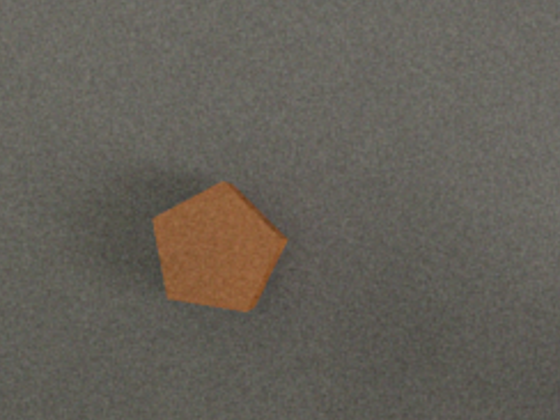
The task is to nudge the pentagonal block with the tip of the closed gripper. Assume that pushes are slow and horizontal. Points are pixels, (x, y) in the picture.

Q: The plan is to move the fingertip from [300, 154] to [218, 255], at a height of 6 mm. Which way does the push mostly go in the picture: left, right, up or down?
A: down

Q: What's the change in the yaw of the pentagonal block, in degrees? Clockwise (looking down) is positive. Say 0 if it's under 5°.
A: 0
